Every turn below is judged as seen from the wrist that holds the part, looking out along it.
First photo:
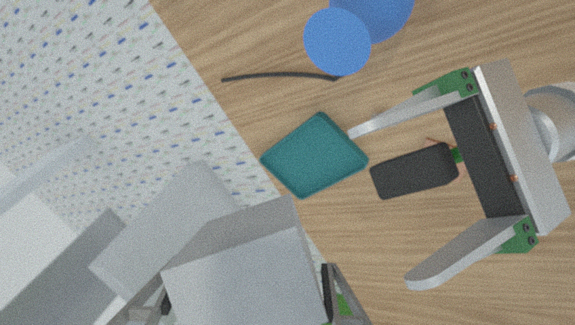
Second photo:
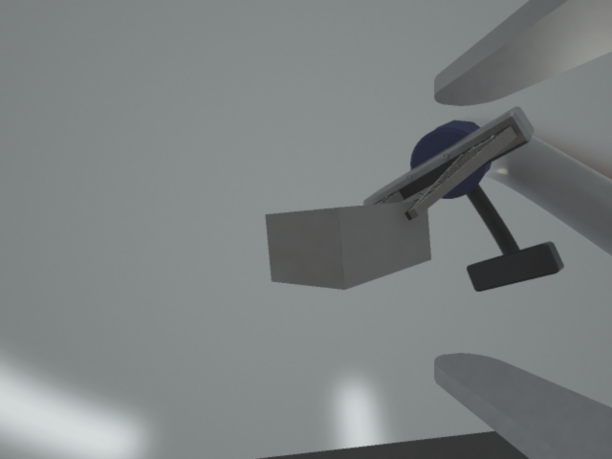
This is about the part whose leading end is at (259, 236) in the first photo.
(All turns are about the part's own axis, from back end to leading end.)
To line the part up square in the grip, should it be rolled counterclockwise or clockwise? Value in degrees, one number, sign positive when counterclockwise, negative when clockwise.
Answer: -22

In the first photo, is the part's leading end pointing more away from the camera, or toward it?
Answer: away

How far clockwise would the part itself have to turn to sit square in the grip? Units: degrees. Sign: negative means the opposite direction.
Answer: 22
